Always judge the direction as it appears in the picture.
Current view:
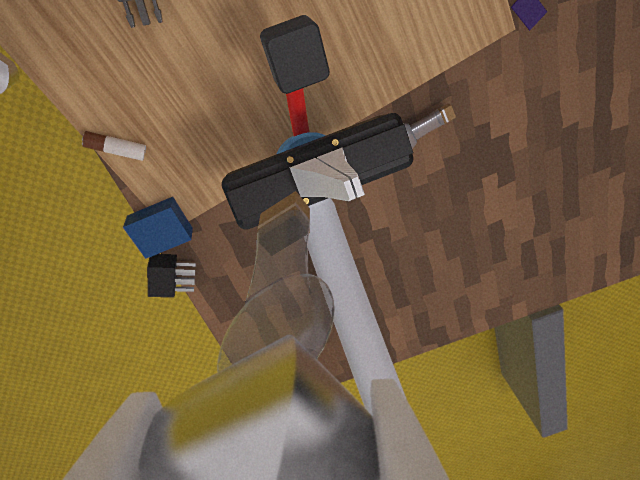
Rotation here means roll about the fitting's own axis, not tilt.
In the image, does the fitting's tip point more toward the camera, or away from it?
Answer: away
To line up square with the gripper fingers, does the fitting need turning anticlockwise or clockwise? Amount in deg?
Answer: clockwise, 31°
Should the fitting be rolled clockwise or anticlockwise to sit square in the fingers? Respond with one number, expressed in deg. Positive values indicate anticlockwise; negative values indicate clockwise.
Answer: -31
